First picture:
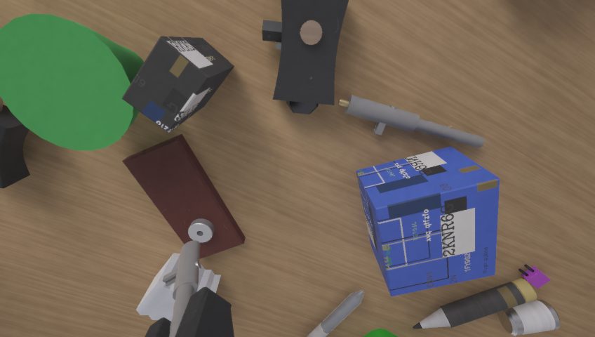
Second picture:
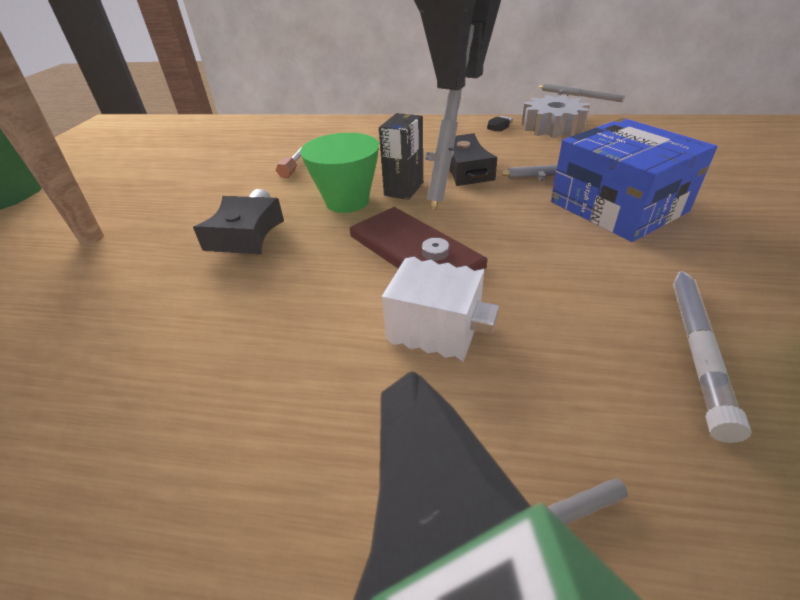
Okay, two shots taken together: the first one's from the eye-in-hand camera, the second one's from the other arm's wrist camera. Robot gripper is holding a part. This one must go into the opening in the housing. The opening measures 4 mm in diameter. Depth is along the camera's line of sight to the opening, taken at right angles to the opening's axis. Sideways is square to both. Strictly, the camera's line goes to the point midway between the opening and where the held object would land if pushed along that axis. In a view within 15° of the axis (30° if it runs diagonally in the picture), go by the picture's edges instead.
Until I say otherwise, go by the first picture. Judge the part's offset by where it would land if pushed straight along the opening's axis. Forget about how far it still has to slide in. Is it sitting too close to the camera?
Yes
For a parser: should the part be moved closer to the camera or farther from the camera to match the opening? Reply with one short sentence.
It should be moved farther from the camera.
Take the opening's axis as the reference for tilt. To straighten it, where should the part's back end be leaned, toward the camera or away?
It should be leaned away from the camera.
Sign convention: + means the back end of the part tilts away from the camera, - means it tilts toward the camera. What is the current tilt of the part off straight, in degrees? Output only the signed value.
-20
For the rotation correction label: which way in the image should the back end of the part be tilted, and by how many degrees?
Left, 8°
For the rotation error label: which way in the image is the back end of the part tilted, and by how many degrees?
Right, 8°
